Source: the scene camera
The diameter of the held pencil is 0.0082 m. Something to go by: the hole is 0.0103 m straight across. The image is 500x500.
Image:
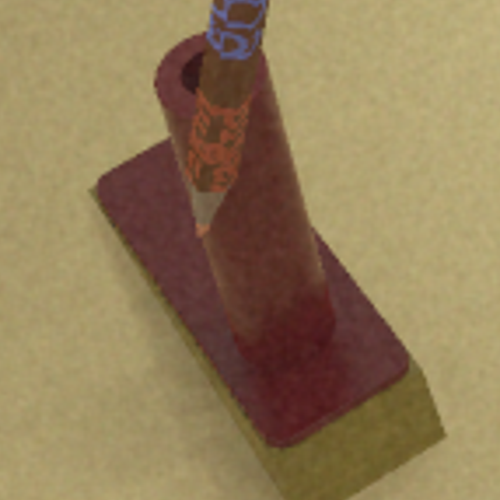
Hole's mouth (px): (210, 72)
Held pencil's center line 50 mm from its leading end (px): (235, 32)
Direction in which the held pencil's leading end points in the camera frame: [-0.16, 0.71, 0.69]

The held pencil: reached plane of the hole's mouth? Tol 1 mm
Yes
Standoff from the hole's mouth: 0.7 mm
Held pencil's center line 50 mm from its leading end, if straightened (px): (136, 31)
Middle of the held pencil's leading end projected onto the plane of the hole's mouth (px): (201, 237)
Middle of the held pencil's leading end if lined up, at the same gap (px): (209, 69)

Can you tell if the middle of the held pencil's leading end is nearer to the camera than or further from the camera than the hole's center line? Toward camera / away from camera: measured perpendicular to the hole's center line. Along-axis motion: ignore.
Nearer

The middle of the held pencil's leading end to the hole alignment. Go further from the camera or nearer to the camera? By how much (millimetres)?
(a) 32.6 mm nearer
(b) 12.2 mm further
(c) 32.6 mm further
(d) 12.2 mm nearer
c

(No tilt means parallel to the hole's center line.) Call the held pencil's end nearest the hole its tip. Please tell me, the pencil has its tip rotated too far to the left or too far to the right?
Too far to the left.

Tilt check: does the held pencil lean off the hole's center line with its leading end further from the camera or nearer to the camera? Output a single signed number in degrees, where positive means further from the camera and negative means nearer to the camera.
5

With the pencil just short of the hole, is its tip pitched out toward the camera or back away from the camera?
Back away from the camera
